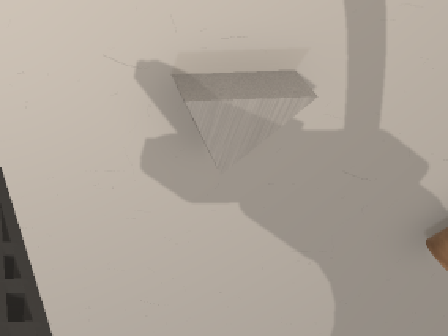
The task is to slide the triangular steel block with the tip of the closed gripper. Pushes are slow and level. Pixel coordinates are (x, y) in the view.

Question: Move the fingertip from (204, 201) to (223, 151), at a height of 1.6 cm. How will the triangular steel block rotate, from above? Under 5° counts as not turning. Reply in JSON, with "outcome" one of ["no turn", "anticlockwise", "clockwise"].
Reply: {"outcome": "no turn"}
